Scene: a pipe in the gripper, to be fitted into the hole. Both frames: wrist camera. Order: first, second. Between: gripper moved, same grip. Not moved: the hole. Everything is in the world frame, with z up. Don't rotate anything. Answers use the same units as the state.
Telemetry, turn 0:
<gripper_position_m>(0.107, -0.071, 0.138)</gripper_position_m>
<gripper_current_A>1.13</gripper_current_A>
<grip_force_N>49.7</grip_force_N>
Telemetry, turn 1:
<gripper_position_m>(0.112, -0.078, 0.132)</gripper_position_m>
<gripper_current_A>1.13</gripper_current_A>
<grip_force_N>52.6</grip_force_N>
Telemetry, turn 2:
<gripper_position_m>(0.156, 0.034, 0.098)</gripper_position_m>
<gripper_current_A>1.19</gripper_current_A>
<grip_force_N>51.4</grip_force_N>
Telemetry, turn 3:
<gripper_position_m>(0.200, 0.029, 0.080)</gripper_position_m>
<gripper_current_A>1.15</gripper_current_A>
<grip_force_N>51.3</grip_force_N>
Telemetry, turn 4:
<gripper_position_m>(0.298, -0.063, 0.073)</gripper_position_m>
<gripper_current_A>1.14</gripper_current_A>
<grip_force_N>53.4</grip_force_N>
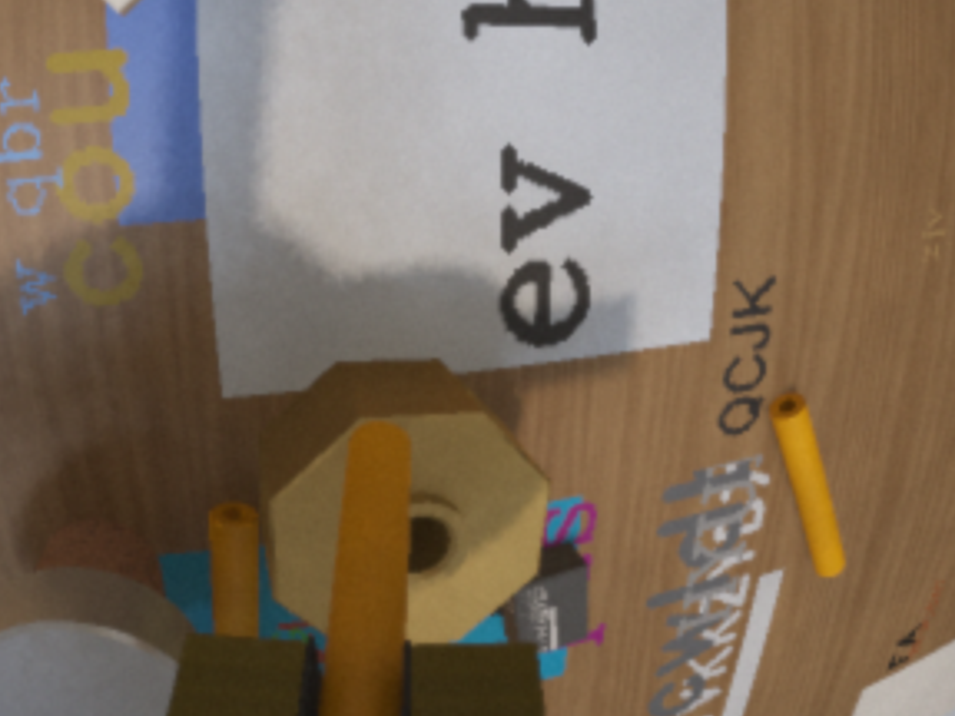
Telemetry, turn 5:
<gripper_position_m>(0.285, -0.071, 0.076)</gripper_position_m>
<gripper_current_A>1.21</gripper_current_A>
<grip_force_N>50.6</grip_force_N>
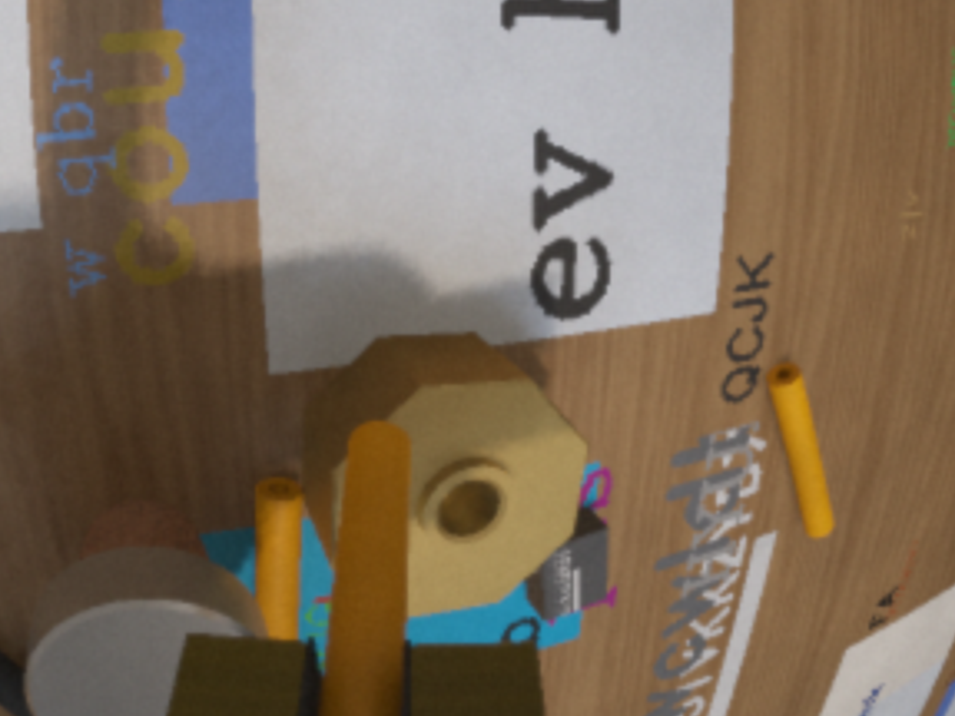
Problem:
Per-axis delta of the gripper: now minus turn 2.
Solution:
(0.129, -0.105, -0.022)
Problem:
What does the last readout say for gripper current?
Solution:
1.21 A
